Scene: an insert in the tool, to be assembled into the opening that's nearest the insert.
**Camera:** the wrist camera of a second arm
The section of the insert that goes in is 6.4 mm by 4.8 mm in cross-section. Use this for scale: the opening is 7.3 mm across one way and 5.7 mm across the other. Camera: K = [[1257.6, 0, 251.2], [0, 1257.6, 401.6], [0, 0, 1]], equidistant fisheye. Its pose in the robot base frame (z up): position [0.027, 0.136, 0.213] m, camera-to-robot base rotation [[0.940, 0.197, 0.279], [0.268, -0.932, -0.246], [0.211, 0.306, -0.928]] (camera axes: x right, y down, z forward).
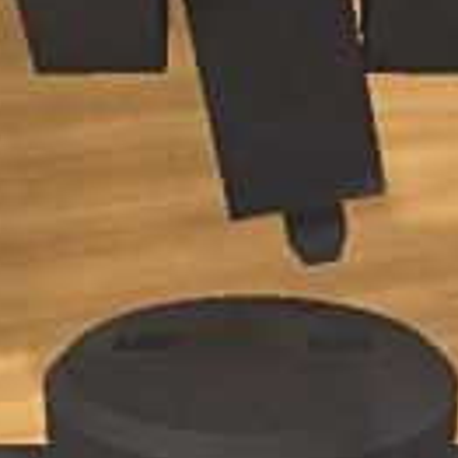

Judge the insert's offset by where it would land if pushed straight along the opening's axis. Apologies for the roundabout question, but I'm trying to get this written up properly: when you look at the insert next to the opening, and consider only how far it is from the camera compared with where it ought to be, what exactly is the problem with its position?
It's too close to the camera
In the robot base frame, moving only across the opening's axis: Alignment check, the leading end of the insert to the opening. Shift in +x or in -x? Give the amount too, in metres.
+x, 0.0027 m
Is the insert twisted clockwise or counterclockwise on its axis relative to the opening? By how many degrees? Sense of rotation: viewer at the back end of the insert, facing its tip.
Unclear from this view: somewhere between 18.0° clockwise and 11.0° counterclockwise. I'd look again from closer, or from another side.
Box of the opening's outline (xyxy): [305, 332, 371, 350]
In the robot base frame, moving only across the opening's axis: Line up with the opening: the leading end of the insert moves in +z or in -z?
-z
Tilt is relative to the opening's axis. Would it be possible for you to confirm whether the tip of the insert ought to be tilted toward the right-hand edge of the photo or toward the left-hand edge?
It ought to be tilted toward the left-hand edge.
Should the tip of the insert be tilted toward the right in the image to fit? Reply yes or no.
no
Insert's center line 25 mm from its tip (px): (280, 37)
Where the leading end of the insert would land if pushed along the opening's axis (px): (321, 353)
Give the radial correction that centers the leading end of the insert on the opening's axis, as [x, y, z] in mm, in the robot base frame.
[2.7, 1.1, -3.4]
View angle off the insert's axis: 82.7°
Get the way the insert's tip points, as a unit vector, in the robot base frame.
[0.43, -0.89, 0.12]
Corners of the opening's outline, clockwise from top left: (305, 332), (367, 333), (371, 350), (307, 350)
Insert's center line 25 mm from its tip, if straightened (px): (326, 34)
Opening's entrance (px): (338, 341)
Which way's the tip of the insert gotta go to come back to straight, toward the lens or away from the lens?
Away
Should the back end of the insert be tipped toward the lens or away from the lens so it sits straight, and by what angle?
Toward the lens, 9.3°
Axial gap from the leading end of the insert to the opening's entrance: 0.0108 m
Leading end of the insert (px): (323, 261)
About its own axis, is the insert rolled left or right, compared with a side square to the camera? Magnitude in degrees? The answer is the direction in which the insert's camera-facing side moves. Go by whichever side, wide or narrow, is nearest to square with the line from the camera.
Unclear from this view: somewhere between 22.0° left and 6.0° right. A closer look or another angle would help.
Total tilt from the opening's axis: 14.9°
